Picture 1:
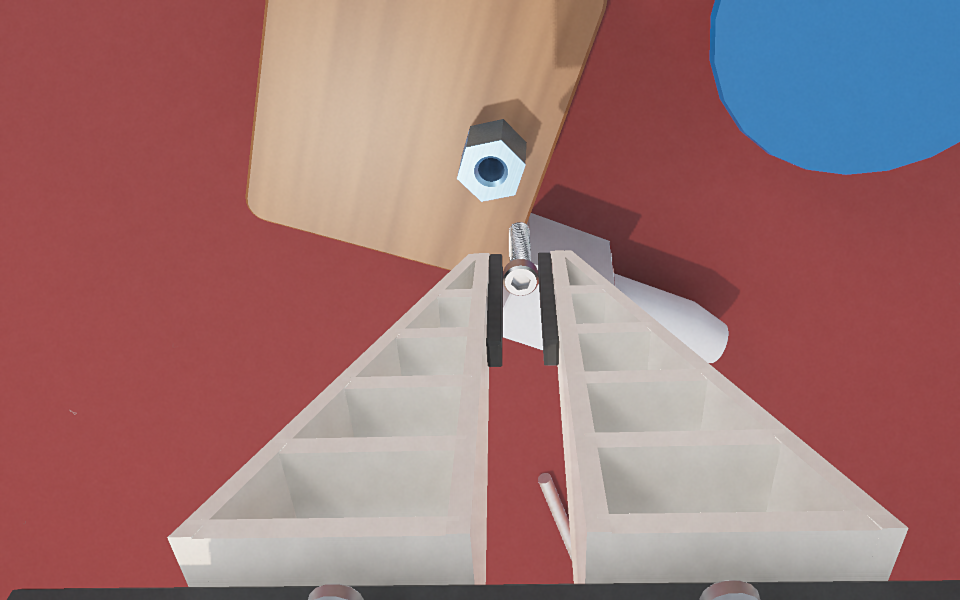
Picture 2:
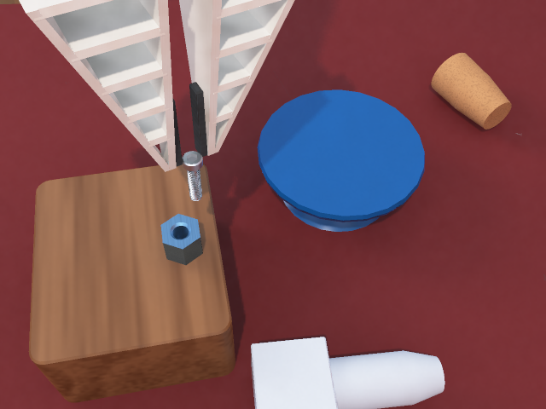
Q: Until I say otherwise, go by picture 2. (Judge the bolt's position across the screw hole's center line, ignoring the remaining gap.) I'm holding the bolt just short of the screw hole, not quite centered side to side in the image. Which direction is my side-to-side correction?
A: Leftward.
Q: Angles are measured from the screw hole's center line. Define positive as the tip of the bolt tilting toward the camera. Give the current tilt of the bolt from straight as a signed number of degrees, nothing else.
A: 3
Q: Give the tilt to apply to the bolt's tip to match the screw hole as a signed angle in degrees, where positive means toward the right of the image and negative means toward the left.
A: +2°
